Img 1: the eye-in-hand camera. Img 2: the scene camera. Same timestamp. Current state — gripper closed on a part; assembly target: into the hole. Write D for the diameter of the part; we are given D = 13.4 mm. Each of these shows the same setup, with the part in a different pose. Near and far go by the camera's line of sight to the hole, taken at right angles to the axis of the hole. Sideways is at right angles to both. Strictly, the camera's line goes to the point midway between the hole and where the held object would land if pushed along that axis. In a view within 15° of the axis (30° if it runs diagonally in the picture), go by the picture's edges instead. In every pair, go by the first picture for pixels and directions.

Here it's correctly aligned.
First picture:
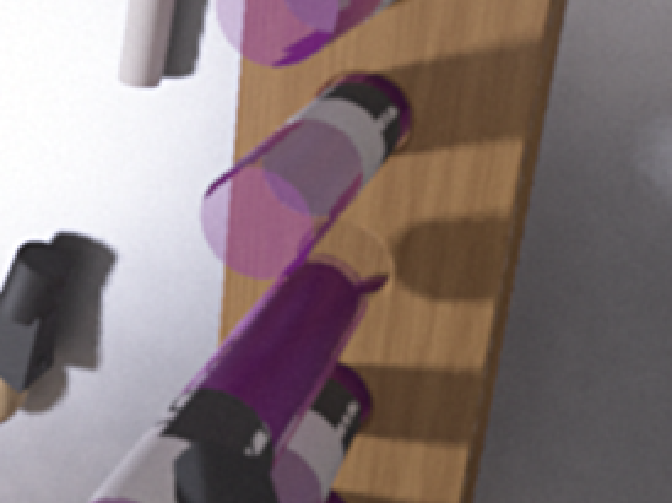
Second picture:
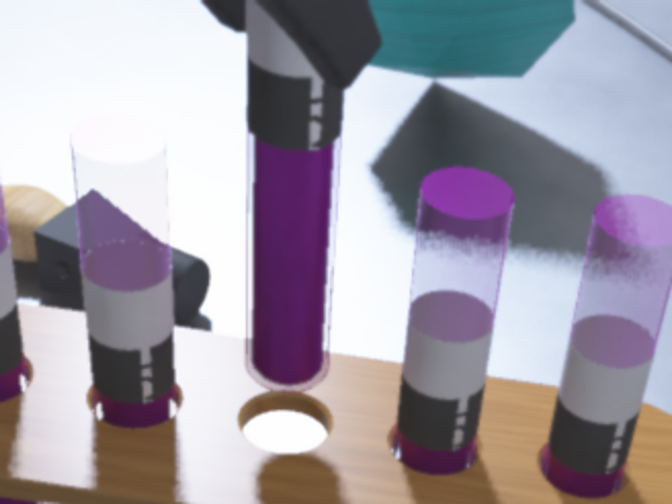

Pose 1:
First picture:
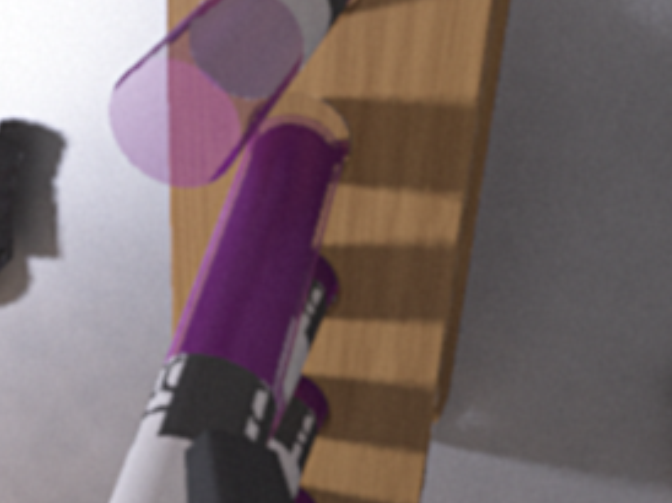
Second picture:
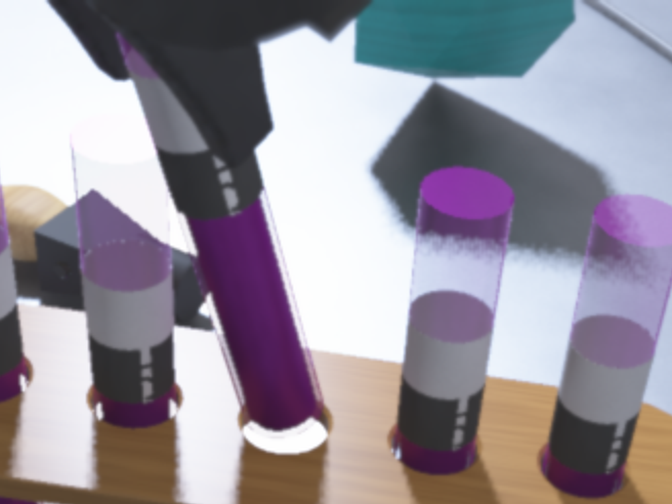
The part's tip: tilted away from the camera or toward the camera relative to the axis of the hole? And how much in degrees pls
Toward, 11 deg

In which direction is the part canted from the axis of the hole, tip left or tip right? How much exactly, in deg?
Left, 9 deg

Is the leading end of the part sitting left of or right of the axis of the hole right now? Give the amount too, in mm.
Right, 0.3 mm
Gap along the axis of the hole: 1.6 mm

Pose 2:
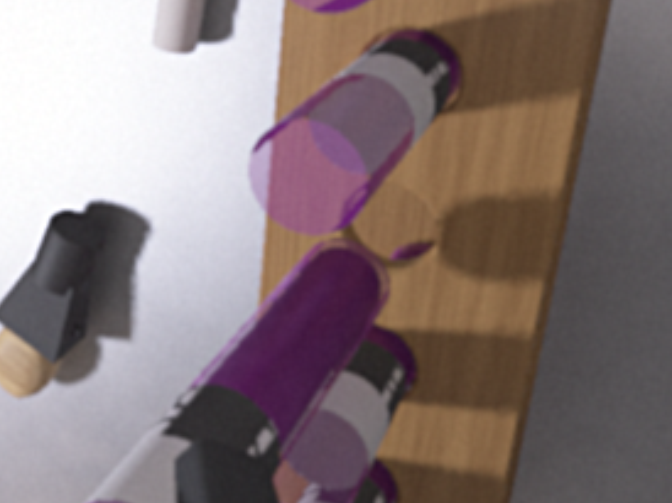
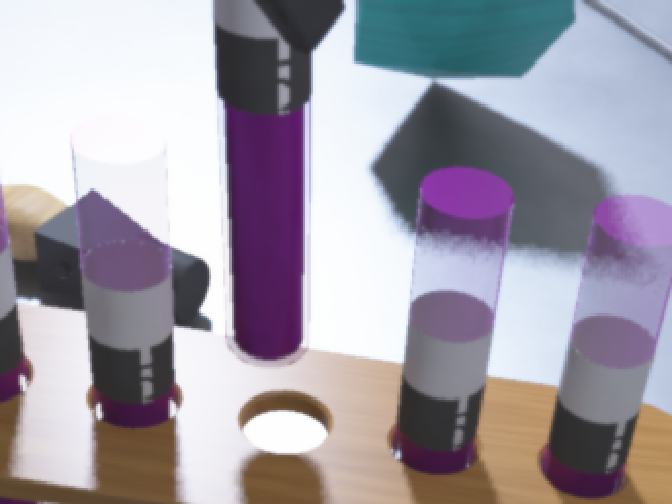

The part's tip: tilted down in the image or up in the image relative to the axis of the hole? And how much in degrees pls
Up, 2 deg

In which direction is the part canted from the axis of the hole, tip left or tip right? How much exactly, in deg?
Right, 2 deg

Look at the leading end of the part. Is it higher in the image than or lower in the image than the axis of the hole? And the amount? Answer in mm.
Lower, 3.5 mm

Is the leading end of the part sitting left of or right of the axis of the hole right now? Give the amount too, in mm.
Left, 2.5 mm
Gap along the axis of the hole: 12.9 mm

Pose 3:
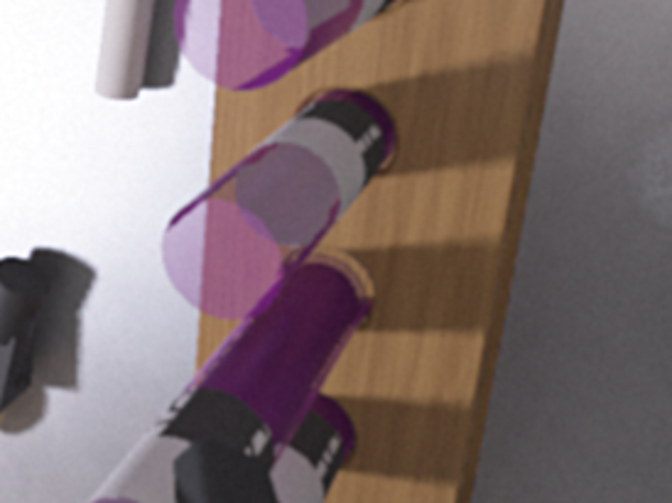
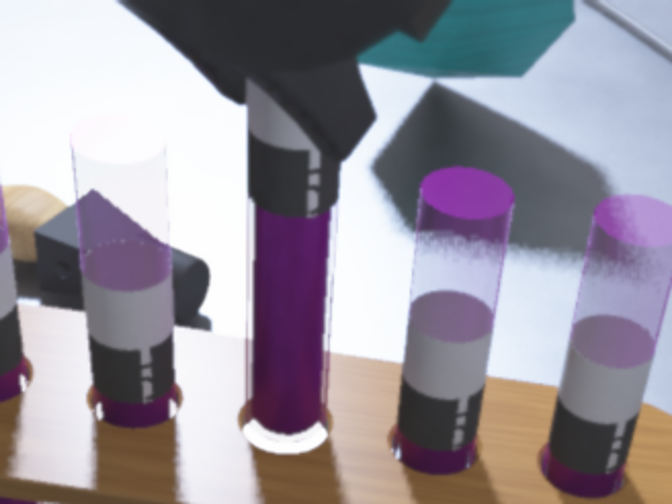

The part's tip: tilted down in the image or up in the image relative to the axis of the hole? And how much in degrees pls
0 deg

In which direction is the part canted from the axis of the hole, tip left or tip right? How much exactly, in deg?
0 deg

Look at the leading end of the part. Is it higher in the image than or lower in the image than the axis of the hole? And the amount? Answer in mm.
0.0 mm

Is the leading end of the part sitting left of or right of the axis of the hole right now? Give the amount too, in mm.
Left, 0.1 mm
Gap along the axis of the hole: 0.2 mm

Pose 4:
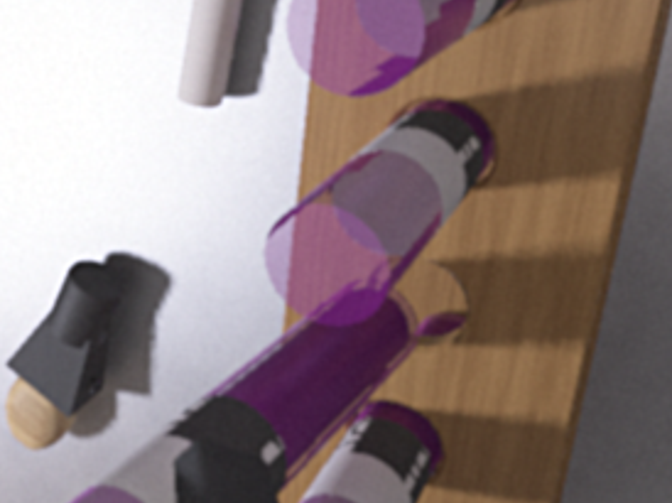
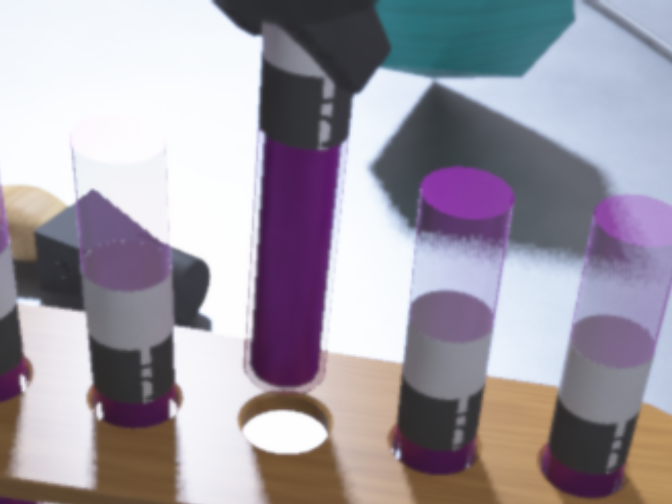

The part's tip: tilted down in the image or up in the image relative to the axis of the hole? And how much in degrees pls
Down, 2 deg

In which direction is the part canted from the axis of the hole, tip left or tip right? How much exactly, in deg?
Right, 5 deg

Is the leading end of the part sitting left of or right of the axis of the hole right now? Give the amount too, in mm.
Left, 4.0 mm
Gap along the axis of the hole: 6.4 mm
